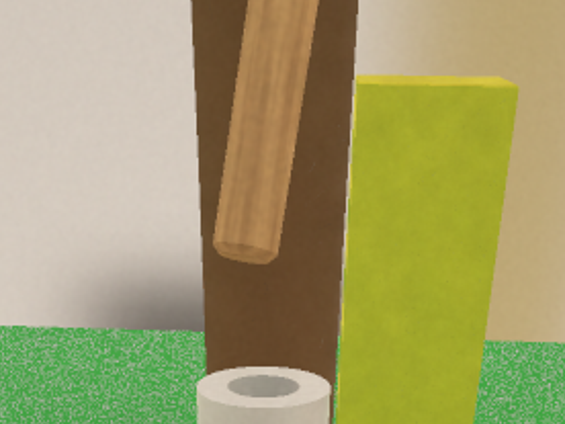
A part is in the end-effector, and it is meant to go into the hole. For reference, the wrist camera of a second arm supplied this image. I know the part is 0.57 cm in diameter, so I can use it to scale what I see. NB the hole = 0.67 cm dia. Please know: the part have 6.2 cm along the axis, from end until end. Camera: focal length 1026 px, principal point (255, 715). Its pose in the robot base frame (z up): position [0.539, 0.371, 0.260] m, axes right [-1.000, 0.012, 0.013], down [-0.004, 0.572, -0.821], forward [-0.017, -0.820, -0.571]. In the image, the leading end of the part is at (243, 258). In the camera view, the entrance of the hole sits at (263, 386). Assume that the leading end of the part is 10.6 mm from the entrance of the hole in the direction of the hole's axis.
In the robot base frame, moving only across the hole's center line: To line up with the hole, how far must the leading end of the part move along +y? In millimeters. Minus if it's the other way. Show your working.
Move right ≈ 1.8 mm, along [-1.00, 0.01, 0.01]
Move to the far side ≈ -1.8 mm, along [-0.01, -1.00, 0.00]
y: 1.8 × 0.01 + -1.8 × -1.0 = 1.8 mm
Answer: 1.8
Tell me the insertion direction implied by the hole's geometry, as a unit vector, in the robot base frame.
[-0.01, 0.00, -1.00]
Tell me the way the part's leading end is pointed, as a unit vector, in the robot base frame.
[0.16, 0.32, -0.93]
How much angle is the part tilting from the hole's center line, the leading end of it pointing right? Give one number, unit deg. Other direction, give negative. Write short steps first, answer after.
Leading end at (243, 258)
10 mm back along its center line: (263, 132)
If it were straight, that would be at (243, 126)
The difference has a component of 19.5 px right
At about 12.02 px/mm, that's 19.5 / 12.02 = 1.6 mm
Its rear end leans asin(1.6 / 10) = 9° that way, so its leading end points left
Answer: -9
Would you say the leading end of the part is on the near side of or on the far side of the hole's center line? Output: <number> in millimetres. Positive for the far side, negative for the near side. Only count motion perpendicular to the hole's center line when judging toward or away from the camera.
1.8
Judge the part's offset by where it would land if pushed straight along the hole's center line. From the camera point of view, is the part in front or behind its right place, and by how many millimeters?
Behind, 1.8 mm
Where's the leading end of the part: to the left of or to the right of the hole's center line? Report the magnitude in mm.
left, 1.8 mm
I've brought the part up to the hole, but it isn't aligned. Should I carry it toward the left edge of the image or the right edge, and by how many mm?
The right edge, 1.8 mm
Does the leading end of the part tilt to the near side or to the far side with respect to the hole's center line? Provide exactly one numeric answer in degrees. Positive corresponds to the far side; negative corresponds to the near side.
-19
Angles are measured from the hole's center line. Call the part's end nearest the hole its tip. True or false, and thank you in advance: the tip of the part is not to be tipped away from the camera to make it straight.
False
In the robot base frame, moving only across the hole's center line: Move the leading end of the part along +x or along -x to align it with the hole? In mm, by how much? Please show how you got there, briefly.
Move right ≈ 1.8 mm, along [-1.00, 0.01, 0.01]
Move to the far side ≈ -1.8 mm, along [-0.01, -1.00, 0.00]
x: 1.8 × -1.0 + -1.8 × -0.01 = -1.8 mm
Answer: -x, 1.8 mm
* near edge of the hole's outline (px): (263, 397)
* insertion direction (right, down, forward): [0.00, 0.82, 0.57]
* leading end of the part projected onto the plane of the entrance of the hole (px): (244, 380)
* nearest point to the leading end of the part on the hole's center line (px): (264, 262)
